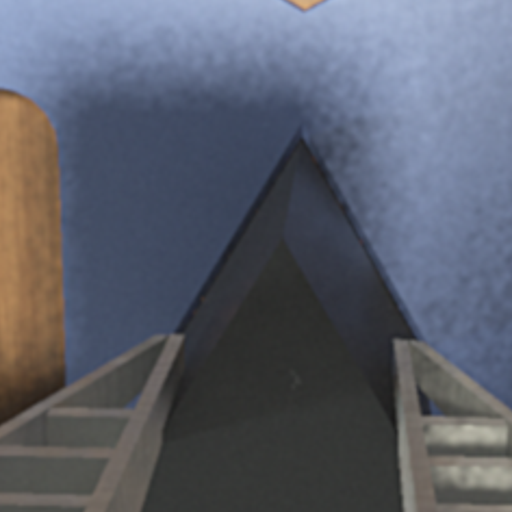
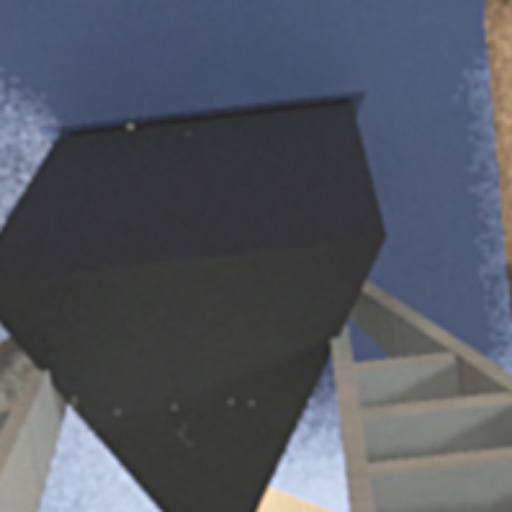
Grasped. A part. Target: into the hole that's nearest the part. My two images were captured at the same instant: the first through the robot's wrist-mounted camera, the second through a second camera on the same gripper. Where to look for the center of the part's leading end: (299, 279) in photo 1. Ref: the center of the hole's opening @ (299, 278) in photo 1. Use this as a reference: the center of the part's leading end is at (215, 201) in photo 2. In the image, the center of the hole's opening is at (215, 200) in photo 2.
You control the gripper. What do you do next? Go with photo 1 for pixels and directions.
It's lined up and straight, so slide it straight in.
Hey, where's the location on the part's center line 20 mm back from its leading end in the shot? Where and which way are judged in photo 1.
(292, 338)
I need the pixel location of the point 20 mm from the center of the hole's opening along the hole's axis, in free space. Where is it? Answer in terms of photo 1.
(293, 335)
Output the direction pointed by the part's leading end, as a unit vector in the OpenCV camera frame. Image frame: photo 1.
[0.01, -0.21, 0.98]
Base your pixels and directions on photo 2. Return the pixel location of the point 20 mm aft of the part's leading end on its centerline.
(206, 268)
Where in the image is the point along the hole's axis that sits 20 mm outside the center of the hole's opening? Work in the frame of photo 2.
(205, 268)
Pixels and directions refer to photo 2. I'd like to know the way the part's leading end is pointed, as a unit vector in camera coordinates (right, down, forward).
[0.01, -0.21, 0.98]
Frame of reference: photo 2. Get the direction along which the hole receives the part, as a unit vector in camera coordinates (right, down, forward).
[0.01, -0.22, 0.97]
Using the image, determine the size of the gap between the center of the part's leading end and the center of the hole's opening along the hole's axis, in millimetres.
0
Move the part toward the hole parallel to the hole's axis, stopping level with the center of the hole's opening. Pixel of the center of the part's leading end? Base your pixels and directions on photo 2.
(215, 200)
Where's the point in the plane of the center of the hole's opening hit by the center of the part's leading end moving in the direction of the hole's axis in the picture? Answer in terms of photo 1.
(299, 278)
